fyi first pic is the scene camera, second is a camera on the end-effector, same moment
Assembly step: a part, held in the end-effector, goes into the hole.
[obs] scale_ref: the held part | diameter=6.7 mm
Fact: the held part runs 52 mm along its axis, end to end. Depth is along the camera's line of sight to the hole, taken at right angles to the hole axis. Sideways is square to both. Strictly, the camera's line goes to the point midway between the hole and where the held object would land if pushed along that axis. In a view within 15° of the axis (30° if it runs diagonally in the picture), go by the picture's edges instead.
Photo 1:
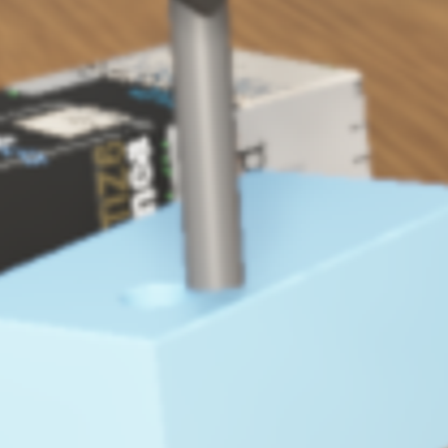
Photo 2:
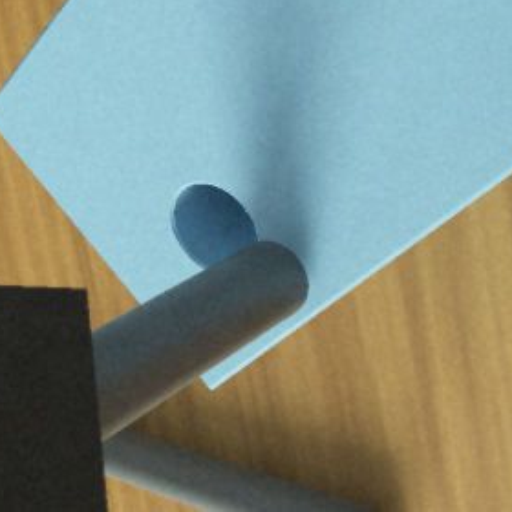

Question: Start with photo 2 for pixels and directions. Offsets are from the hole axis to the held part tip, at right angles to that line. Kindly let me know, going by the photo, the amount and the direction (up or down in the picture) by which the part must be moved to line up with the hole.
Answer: Up, 6.3 mm
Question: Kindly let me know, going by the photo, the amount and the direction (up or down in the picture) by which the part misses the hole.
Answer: Down, 6.3 mm
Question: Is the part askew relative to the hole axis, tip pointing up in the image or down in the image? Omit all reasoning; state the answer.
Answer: down
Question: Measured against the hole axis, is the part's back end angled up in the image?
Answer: yes
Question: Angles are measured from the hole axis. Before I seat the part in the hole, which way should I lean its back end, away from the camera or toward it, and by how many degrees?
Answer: Away from the camera, by 10 degrees.
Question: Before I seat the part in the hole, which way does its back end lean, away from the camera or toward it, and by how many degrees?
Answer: Toward the camera, by 10 degrees.
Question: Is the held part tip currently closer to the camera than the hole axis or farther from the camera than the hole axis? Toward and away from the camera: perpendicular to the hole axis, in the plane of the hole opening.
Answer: closer
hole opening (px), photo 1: (158, 295)
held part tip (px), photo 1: (215, 287)
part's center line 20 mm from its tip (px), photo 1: (204, 109)
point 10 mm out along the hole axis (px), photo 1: (149, 210)
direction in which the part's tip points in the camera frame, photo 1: [0.07, 0.99, 0.08]
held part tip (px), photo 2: (272, 278)
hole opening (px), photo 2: (212, 229)
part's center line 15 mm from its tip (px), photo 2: (178, 335)
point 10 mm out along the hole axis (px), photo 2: (146, 281)
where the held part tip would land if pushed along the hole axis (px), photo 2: (277, 274)
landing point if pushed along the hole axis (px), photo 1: (216, 294)
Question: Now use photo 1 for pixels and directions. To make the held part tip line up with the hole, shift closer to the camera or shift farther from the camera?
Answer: farther
